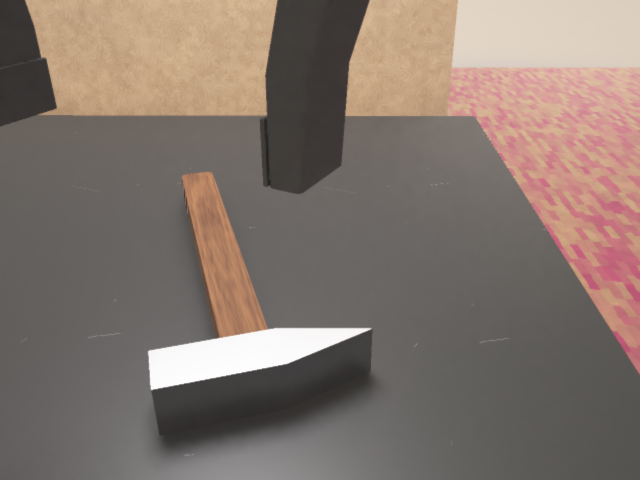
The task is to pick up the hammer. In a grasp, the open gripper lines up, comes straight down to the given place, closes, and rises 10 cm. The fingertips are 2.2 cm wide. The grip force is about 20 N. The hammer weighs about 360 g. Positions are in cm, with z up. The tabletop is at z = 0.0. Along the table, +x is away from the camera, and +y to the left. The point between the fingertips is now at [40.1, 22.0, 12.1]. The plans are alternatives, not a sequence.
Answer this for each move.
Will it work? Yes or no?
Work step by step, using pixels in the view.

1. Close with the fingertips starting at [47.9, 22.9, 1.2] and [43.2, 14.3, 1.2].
Open fingertips: [198, 302] and [383, 365]
Their height above the table: 1.2 cm
Way in: a finger hits the hammer at [210, 283].
Answer: No

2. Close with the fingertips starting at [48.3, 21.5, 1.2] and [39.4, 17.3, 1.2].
Open fingertips: [227, 297] and [308, 432]
Their height above the table: 1.2 cm
Way in: a finger hits the hammer at [248, 283].
Answer: No

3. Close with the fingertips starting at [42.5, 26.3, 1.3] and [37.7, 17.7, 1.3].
Open fingertips: [91, 375] and [297, 467]
Their height above the table: 1.3 cm
Way in: clear.
The fingers overlap it by 1.0 cm from their tips.
They meet a corner or a slope.
That's too steep for friction to hold.
Answer: No
